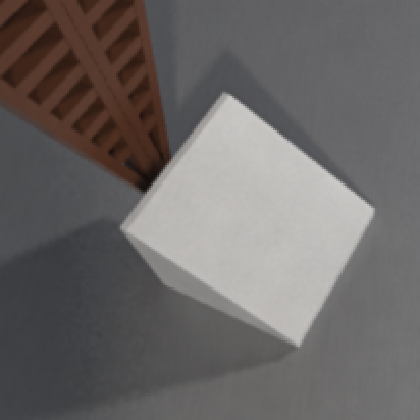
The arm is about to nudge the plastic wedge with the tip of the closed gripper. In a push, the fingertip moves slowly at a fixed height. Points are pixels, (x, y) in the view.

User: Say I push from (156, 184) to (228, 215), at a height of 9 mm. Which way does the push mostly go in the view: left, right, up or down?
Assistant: right

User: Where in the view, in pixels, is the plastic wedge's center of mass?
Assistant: (245, 220)

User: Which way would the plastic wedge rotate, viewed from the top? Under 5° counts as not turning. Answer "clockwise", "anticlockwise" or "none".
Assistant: none
